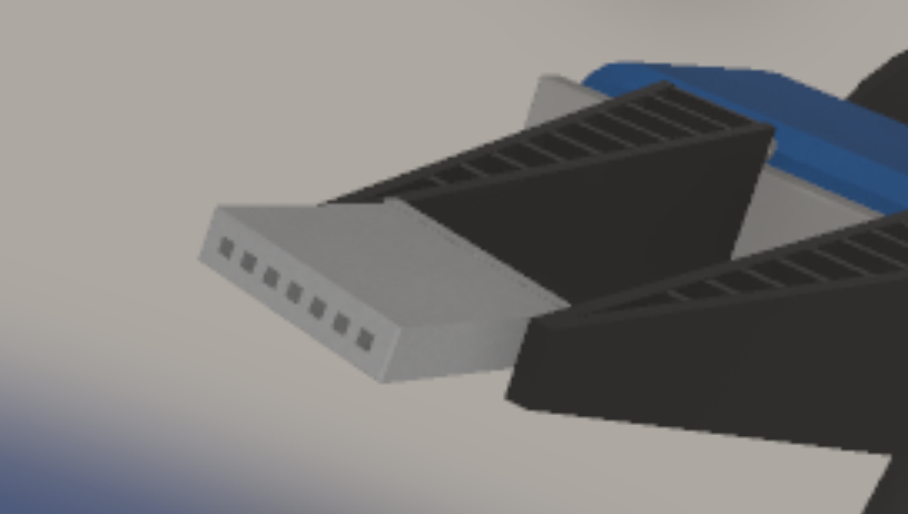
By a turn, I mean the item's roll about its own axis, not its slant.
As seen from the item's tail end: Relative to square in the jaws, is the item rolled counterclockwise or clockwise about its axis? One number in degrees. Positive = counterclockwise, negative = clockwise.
+4
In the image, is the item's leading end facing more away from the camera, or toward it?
Toward
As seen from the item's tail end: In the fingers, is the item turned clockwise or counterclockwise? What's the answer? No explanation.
Counterclockwise
